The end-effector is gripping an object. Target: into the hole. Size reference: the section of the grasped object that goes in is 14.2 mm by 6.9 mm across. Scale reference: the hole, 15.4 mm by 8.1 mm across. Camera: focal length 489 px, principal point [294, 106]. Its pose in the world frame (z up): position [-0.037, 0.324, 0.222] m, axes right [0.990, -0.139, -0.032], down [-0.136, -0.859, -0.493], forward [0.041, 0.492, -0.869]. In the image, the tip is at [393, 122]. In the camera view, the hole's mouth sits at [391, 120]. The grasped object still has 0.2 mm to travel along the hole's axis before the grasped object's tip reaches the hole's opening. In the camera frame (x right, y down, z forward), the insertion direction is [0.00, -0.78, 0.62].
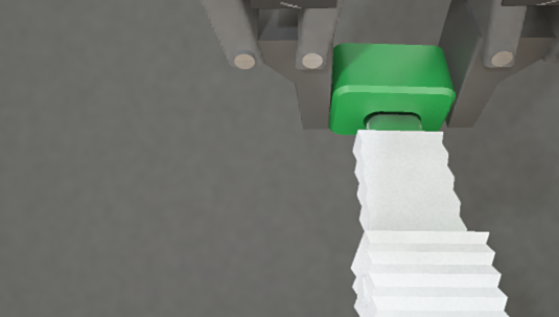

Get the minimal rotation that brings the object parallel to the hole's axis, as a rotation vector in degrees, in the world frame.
[0, 0, 0]
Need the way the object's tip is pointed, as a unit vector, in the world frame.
[0.12, 0.98, -0.16]
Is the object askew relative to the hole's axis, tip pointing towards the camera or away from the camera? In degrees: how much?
0°
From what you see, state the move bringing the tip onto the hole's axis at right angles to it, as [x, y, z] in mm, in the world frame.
[-0.4, 0.1, 0.4]
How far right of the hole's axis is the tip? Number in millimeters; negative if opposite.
0.3
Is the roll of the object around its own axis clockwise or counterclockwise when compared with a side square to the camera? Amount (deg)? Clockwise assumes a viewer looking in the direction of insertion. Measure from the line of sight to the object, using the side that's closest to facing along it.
17° clockwise
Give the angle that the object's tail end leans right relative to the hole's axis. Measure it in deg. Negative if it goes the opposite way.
0
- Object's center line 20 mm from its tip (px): [404, 188]
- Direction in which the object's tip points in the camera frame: [-0.01, -0.78, 0.63]
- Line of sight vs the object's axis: 54°
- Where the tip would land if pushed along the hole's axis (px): [393, 121]
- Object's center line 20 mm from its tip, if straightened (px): [404, 188]
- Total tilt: 0°
